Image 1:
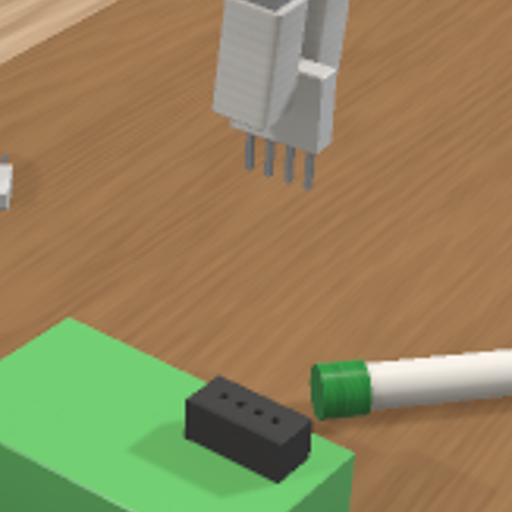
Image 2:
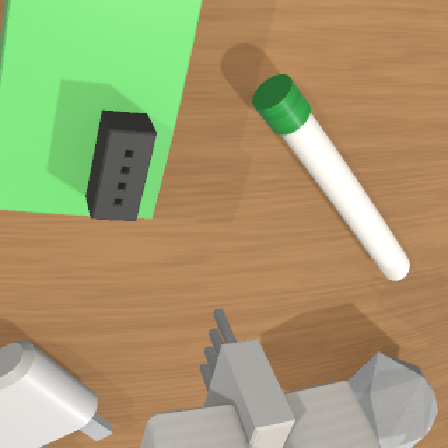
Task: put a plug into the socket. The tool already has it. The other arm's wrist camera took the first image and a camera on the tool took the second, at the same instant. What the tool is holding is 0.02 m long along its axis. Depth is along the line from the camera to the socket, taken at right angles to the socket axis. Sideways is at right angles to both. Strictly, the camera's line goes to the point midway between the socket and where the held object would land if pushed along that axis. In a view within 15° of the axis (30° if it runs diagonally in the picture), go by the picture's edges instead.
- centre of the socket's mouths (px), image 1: (249, 407)
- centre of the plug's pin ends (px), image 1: (278, 178)
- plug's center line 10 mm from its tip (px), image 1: (281, 121)
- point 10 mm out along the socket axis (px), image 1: (252, 358)
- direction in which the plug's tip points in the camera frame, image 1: [-0.10, 0.85, 0.52]
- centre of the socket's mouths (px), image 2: (123, 178)
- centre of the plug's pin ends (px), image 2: (210, 340)
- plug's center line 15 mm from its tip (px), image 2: (244, 428)
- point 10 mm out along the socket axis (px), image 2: (133, 208)
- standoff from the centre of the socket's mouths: 0.042 m
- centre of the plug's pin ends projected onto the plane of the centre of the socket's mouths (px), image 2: (146, 179)
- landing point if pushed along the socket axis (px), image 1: (264, 395)
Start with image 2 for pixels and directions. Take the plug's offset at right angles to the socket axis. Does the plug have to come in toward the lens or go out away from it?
in
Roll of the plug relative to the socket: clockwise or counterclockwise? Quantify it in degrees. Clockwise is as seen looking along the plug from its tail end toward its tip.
counterclockwise, 6°
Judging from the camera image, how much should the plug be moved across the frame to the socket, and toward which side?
4 mm toward the left
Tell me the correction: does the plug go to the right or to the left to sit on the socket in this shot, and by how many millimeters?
To the left, 4 millimeters
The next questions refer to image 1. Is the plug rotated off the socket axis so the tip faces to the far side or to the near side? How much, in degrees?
0°
